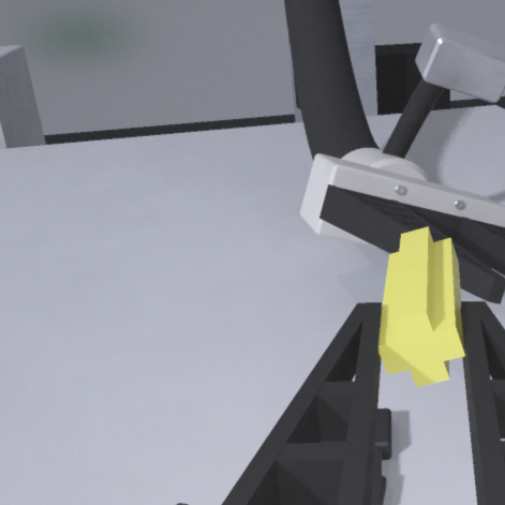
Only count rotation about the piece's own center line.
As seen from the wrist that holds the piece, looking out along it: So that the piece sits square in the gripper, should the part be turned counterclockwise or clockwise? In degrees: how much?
17 degrees clockwise

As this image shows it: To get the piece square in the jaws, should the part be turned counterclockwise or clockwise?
Clockwise

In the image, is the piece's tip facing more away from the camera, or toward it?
Away
